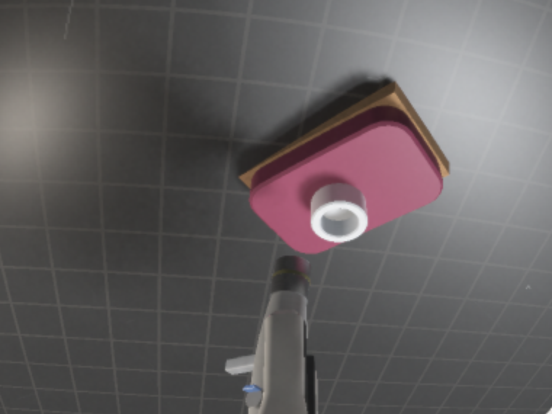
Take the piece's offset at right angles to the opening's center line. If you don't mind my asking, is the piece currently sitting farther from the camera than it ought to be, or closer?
farther
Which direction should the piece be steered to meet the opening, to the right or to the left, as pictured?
It should be steered to the right.
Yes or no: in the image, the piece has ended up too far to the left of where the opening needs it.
Yes
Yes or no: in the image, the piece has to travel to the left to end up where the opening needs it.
No
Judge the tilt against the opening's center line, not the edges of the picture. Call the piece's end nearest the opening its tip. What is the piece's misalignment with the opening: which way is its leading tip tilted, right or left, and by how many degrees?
Right, 6.1 degrees
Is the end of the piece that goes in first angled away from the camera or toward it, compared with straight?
toward
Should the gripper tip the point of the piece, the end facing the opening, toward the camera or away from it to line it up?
Away from it
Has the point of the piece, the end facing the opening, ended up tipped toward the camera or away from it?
Toward the camera
